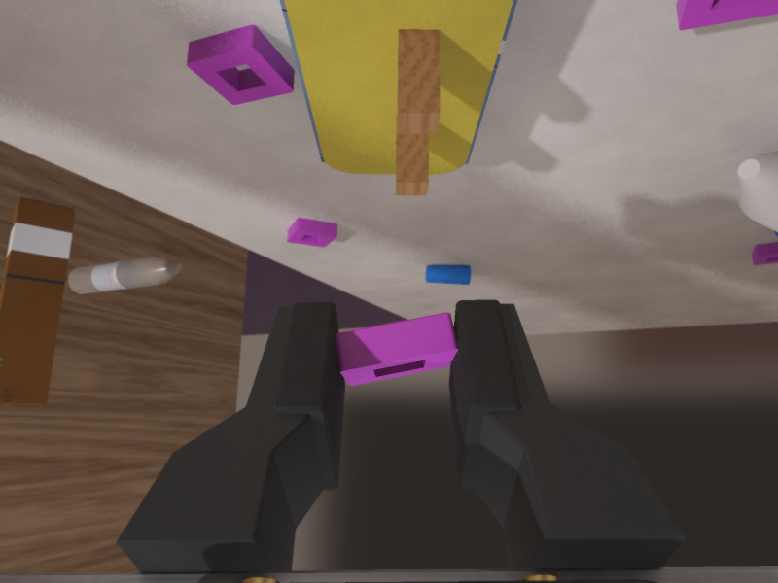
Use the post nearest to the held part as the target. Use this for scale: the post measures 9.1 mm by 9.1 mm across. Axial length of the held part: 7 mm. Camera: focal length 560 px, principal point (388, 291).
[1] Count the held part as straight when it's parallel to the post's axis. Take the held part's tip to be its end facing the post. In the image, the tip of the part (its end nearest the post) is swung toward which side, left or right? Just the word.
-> left
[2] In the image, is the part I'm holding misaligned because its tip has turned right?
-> No
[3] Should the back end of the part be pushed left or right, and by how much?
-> Left, 12°
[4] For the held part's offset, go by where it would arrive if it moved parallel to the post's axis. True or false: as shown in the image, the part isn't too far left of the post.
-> False
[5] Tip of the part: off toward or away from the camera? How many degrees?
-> Away, 3°
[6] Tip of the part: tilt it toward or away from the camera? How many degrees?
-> Toward, 3°
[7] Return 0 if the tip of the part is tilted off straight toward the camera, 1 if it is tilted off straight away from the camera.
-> 1
